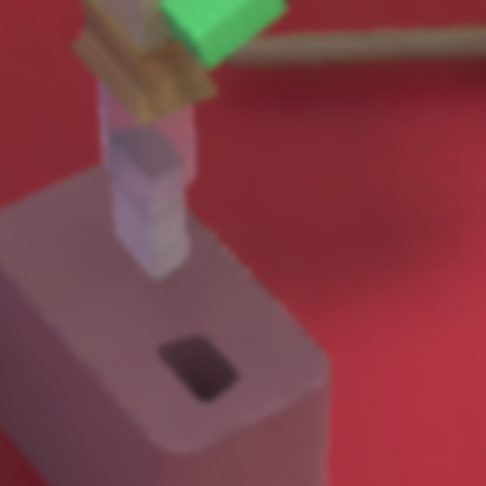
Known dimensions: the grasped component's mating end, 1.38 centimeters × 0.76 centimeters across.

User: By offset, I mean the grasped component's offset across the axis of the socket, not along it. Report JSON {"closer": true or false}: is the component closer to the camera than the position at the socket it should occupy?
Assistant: {"closer": false}
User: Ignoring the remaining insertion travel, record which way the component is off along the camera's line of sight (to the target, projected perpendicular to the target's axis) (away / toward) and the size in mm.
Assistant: Away, 16 mm
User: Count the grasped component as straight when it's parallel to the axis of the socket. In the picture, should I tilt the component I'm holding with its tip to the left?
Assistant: Yes
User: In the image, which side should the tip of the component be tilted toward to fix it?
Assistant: Left
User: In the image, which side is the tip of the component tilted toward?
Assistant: Right
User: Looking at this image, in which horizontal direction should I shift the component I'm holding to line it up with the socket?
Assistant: To the right.
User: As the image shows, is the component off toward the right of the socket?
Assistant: No
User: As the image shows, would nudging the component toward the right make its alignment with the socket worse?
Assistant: No
